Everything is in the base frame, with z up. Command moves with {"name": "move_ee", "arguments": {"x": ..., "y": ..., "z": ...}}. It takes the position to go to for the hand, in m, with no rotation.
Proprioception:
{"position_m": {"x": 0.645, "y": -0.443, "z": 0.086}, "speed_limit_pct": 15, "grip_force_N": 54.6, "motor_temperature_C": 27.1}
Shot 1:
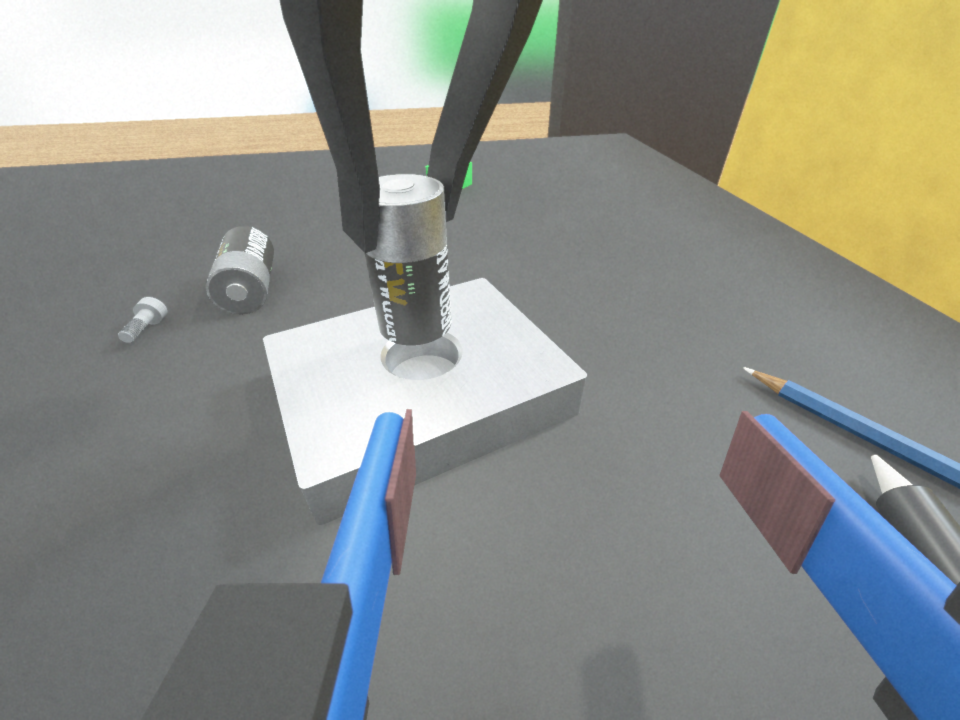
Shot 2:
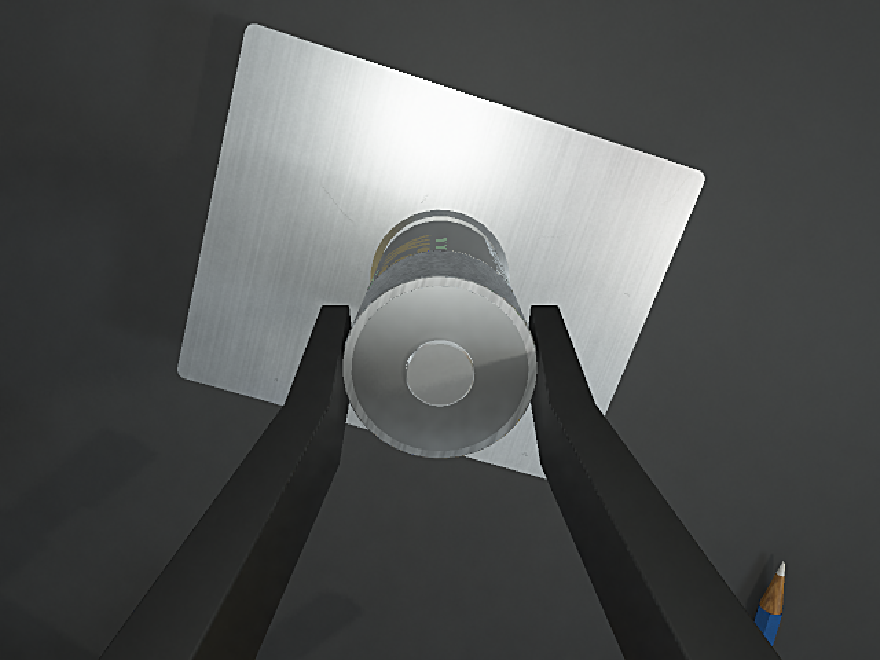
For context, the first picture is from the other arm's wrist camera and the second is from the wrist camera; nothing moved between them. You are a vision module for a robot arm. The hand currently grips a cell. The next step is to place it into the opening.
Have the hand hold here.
{"name": "move_ee", "arguments": {"x": 0.645, "y": -0.443, "z": 0.086}}

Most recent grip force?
54.6 N
